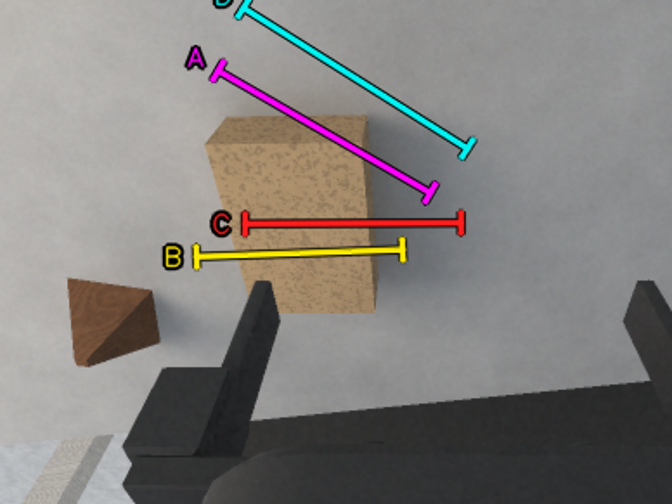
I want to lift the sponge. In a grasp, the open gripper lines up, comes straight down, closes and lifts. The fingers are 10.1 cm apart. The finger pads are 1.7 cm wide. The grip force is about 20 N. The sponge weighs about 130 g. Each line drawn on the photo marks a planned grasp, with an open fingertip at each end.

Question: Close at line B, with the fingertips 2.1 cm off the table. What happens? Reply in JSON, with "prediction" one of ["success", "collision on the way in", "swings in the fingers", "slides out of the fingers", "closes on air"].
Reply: {"prediction": "success"}
